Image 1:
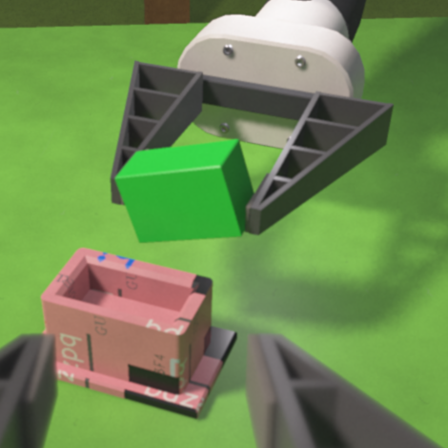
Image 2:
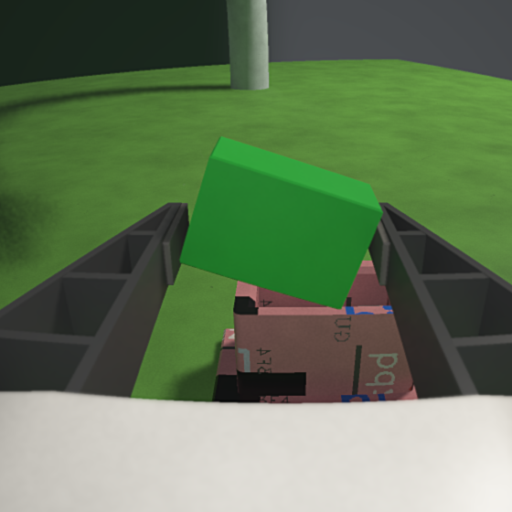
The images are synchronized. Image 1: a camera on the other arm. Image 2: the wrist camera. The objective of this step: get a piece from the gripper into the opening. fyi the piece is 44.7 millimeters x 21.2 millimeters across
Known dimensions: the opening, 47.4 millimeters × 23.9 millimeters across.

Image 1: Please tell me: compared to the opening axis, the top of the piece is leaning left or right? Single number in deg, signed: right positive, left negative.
-17
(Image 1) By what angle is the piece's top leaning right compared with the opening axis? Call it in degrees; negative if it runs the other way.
-17
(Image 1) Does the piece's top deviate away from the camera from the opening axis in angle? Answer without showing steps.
yes
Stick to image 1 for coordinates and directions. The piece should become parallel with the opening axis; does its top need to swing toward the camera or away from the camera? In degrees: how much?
toward, 7 degrees
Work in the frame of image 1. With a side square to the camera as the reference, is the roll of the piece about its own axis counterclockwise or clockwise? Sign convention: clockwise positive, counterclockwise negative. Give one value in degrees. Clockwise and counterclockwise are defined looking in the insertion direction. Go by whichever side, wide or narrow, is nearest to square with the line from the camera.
30
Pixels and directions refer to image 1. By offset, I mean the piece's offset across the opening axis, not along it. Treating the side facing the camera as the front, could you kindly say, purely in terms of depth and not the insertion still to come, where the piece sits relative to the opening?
Behind it
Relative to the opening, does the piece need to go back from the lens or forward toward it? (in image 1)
Forward toward the lens, 15.5 mm.
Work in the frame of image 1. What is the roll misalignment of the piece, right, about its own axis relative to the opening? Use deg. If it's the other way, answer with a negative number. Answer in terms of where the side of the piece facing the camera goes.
0
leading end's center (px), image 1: (198, 226)
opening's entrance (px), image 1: (127, 288)
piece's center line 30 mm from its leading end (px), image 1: (176, 158)
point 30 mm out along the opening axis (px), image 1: (124, 226)
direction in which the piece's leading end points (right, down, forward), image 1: [0.30, 0.78, 0.55]
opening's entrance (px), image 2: (326, 285)
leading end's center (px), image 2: (262, 269)
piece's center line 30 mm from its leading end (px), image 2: (297, 172)
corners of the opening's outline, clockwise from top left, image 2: (258, 269), (389, 268), (402, 302), (254, 303)
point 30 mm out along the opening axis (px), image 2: (329, 201)
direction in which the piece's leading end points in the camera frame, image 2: [-0.32, 0.89, 0.33]
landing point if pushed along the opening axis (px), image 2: (263, 326)
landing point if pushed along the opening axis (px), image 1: (197, 264)
